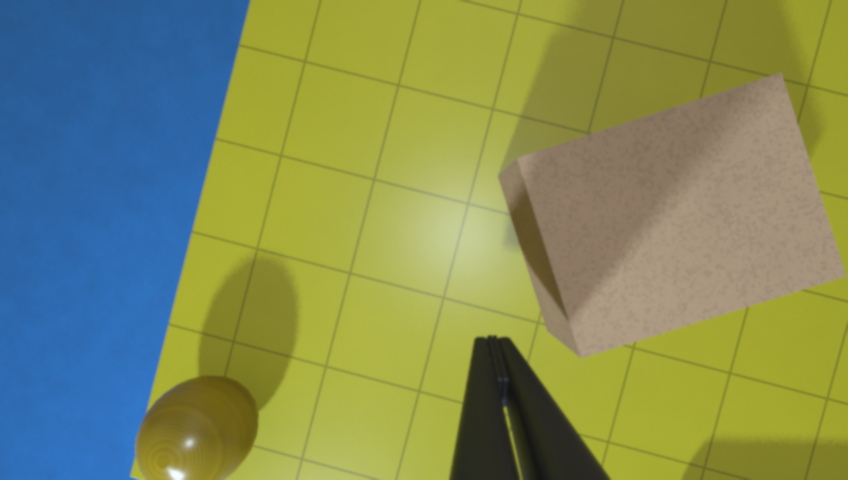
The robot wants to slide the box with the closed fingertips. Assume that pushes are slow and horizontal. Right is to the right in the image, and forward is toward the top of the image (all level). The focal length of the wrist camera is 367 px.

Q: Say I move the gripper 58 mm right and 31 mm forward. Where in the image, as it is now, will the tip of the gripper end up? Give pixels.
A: (646, 264)

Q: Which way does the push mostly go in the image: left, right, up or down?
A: right

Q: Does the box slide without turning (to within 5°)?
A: No.

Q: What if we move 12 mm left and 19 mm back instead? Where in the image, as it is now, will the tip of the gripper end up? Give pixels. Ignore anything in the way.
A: (458, 398)
